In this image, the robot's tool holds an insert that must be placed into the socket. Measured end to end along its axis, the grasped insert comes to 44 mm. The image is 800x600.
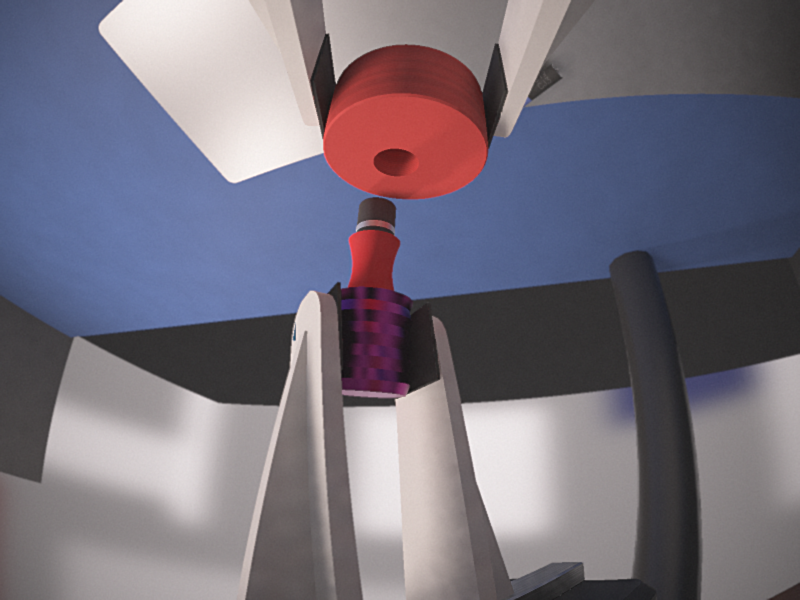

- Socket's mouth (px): (396, 163)
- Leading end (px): (377, 206)
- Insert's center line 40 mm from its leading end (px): (365, 373)
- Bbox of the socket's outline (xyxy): [373, 148, 418, 176]
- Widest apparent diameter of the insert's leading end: 35 px
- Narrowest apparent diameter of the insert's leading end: 18 px
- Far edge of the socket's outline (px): (394, 176)
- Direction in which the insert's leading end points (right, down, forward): [0.05, -0.95, 0.31]
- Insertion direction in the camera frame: [0.05, -0.95, 0.31]
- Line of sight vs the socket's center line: 52°
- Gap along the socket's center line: 1.4 mm
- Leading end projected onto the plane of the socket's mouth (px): (378, 202)
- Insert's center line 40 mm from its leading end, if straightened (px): (364, 373)
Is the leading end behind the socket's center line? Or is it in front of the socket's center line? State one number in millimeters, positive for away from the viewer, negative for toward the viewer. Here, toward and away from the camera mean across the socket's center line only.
16.0
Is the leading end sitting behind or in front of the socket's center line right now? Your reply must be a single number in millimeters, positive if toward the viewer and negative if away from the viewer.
-16.0
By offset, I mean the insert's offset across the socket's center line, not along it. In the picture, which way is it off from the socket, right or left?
left
